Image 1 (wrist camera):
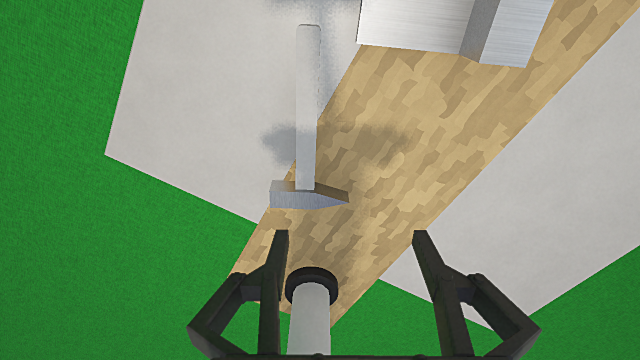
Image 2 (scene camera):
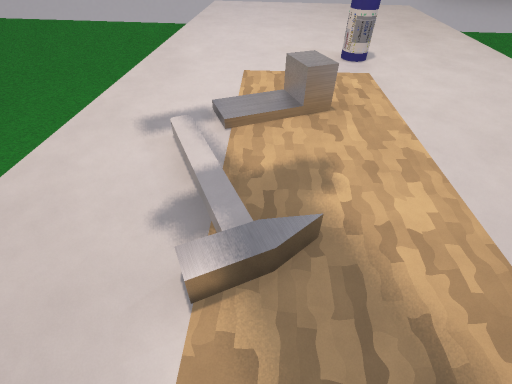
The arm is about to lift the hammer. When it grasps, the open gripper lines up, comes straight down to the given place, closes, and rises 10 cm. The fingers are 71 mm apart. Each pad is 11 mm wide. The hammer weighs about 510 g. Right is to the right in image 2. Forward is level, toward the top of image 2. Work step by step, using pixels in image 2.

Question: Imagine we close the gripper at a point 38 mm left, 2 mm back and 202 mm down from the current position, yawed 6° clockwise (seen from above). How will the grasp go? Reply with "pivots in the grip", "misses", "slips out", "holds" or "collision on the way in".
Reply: Open fingertips: (161, 162) and (233, 148)
Their height above the table: 15 mm
Way in: clear.
The fingers overlap it by 5 mm from their tips.
Width at the pads: 24 mm
Once gripped, the pads press on it head-on.
Weight: about 510 g
Center of mass: (237, 241), 113 mm horizontally from the middle of where it's gripped
That's more twist than the pads can resist.
Answer: pivots in the grip
